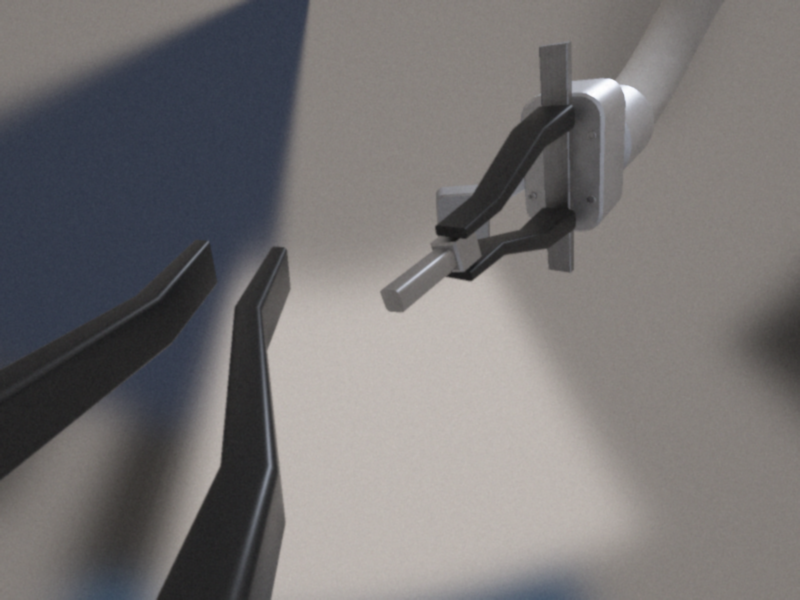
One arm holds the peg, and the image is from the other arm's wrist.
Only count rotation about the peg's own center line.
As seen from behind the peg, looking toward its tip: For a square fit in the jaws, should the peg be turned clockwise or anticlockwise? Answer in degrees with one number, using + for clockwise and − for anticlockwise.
-9
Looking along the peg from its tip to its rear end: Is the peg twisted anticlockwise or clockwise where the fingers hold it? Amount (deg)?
anticlockwise, 9 degrees
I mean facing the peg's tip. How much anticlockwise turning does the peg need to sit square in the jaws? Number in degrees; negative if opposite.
-9
